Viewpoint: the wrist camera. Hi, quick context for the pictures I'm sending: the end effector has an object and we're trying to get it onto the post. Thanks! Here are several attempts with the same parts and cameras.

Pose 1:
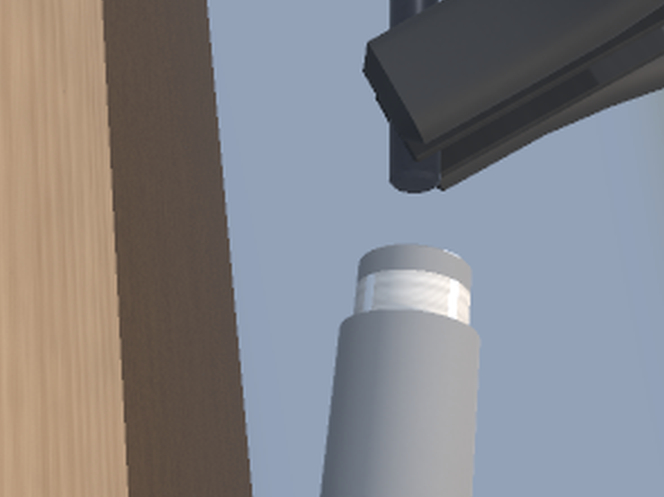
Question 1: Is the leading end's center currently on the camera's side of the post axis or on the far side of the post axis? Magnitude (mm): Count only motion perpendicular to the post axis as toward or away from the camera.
camera's side, 2.3 mm
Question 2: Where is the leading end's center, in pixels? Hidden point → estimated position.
x=415, y=267
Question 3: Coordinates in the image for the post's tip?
x=414, y=185

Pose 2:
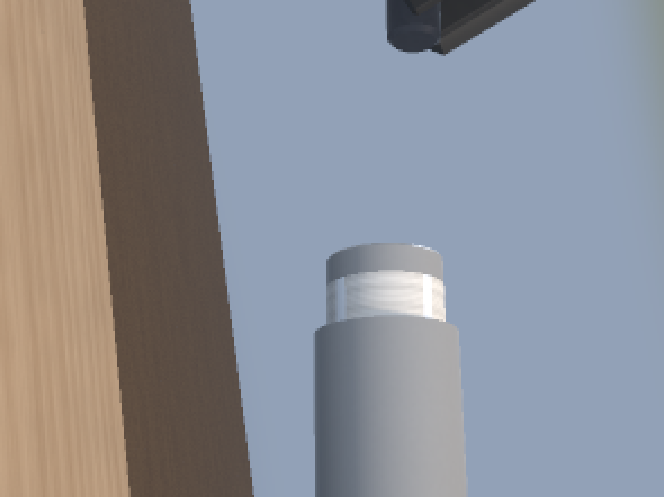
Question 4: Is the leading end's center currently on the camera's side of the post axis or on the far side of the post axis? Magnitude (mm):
far side, 5.8 mm
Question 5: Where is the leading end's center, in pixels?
x=384, y=260
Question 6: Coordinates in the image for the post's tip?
x=414, y=42

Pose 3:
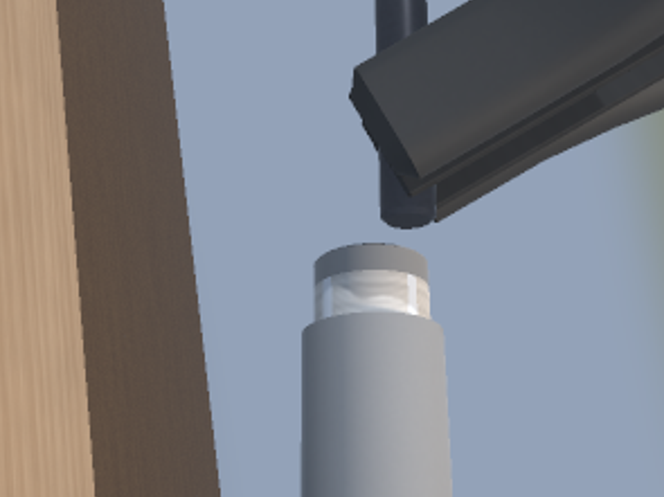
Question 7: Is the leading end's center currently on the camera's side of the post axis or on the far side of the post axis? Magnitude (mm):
far side, 4.9 mm
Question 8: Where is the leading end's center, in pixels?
x=370, y=264
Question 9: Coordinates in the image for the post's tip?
x=408, y=221

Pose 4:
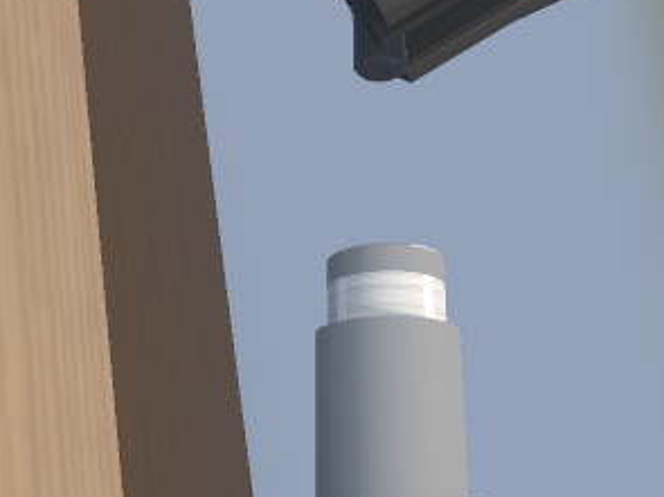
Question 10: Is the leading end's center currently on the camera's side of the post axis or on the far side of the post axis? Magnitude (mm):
0.0 mm
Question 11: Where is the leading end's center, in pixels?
x=384, y=259
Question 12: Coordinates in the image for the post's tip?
x=380, y=72

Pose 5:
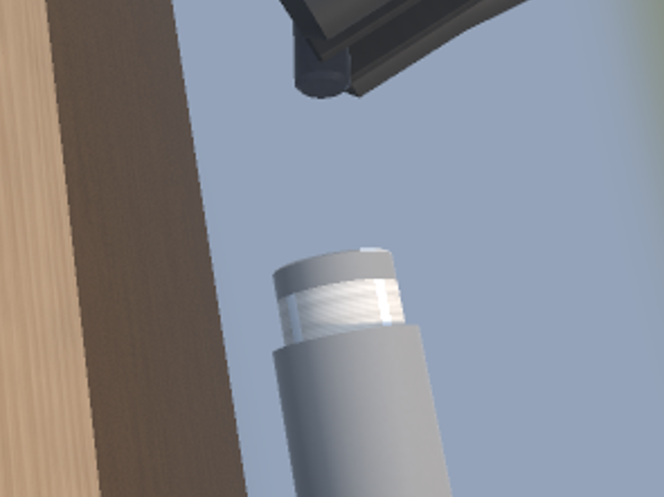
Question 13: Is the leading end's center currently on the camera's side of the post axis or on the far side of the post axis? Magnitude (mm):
far side, 3.1 mm
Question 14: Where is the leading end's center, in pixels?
x=331, y=263
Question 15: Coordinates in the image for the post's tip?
x=322, y=88

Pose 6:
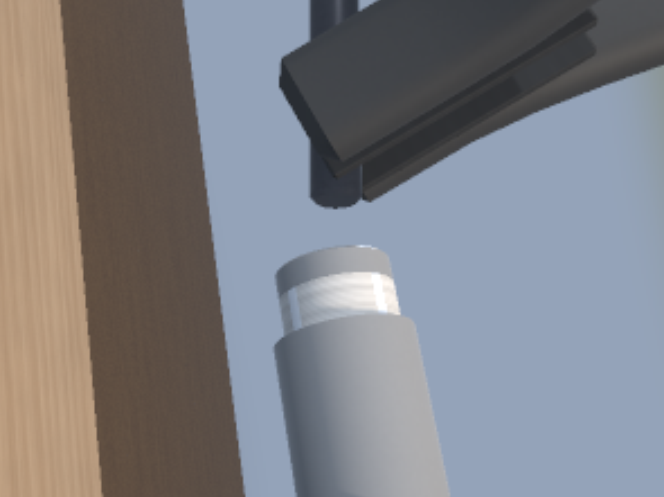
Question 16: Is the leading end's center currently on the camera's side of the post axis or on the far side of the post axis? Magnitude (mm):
camera's side, 3.9 mm
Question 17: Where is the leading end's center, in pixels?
x=331, y=266
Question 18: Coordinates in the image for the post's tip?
x=336, y=201

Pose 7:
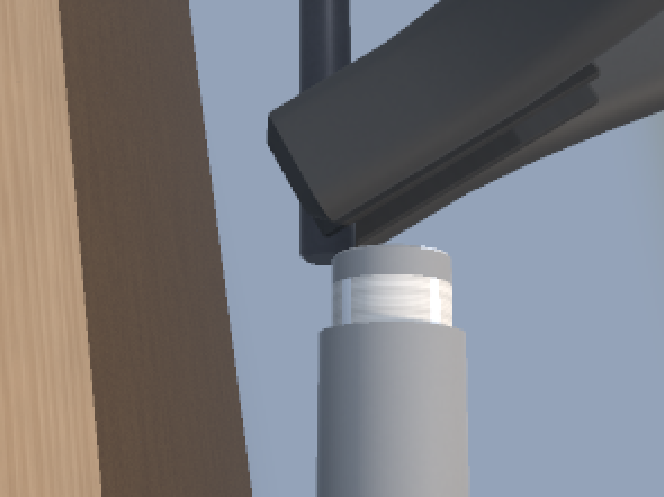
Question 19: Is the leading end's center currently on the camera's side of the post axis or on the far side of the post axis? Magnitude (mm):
camera's side, 5.0 mm
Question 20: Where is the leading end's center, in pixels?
x=391, y=258
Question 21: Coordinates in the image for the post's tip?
x=327, y=259

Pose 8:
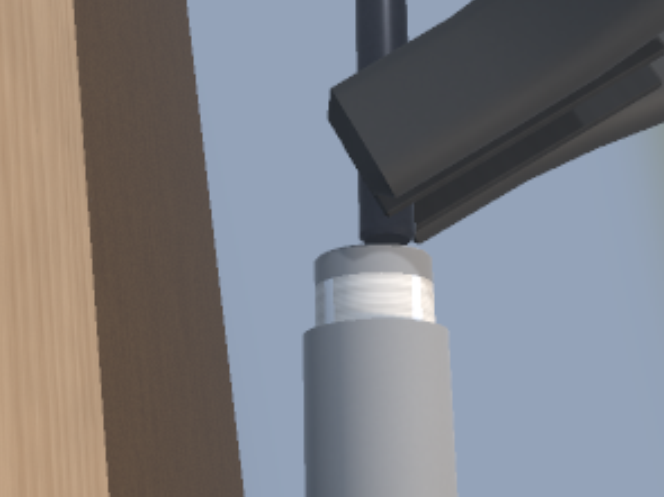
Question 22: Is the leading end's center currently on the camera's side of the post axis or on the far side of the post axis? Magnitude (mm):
far side, 0.2 mm
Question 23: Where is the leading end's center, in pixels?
x=372, y=259
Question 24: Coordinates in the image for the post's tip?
x=387, y=241
